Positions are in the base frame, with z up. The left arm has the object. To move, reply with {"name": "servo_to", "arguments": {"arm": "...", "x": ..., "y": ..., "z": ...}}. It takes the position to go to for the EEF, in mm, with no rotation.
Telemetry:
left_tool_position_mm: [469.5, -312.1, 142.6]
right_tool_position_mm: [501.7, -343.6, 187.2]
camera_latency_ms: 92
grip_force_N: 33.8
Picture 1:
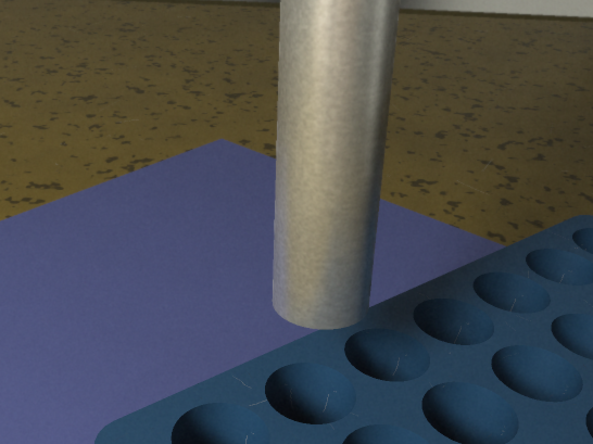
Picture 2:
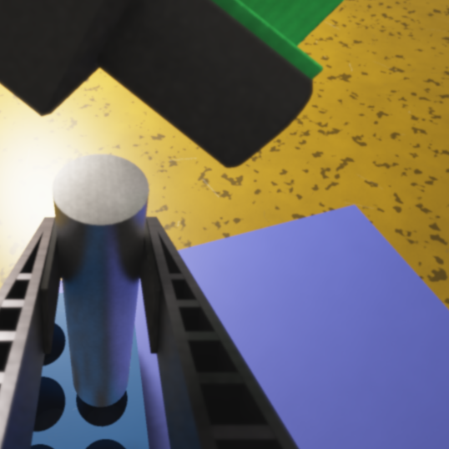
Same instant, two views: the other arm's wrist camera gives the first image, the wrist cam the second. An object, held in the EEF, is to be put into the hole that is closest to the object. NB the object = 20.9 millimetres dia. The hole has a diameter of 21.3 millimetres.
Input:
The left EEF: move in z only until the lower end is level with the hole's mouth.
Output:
{"name": "servo_to", "arguments": {"arm": "left", "x": 469.5, "y": -312.1, "z": 118.3}}
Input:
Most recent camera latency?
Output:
92 ms
